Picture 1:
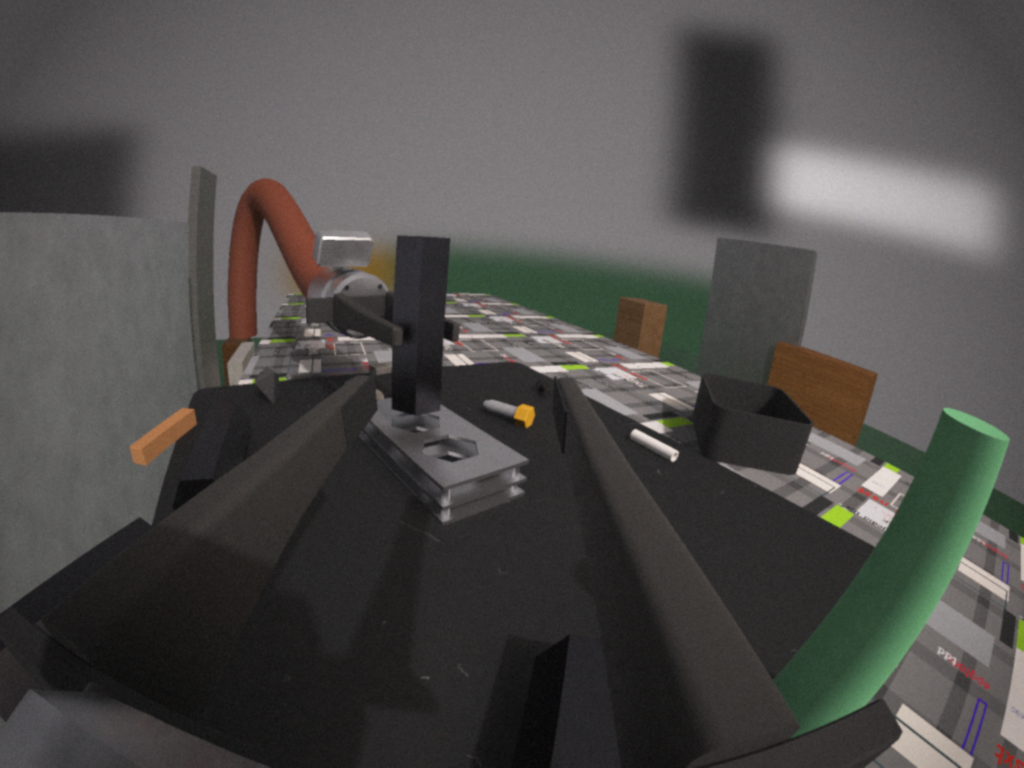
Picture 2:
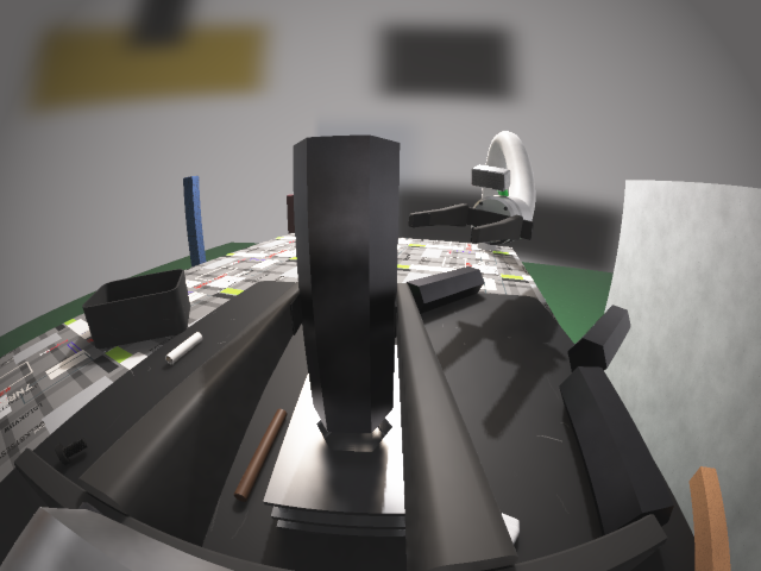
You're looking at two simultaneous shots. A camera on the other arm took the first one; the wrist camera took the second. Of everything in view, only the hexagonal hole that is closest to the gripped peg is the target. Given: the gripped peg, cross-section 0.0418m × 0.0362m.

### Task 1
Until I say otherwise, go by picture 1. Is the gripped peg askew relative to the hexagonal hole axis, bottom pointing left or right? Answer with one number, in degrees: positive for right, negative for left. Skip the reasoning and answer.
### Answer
0
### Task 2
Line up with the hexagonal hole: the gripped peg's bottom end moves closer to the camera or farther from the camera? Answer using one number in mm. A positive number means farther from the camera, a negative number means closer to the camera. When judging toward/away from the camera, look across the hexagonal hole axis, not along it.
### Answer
-0.1
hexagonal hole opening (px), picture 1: [416, 421]
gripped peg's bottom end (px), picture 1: [416, 404]
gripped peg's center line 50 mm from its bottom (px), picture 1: [418, 340]
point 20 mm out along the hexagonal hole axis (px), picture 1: [416, 396]
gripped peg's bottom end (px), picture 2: [352, 408]
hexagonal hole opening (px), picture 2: [354, 425]
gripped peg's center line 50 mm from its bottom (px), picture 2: [348, 321]
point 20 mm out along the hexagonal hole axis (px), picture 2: [352, 398]
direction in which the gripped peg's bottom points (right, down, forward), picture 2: [-0.01, 0.94, 0.33]
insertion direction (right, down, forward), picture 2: [-0.01, 0.94, 0.33]
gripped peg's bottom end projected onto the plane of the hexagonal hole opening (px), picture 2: [353, 425]
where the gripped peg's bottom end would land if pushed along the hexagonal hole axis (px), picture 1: [416, 421]
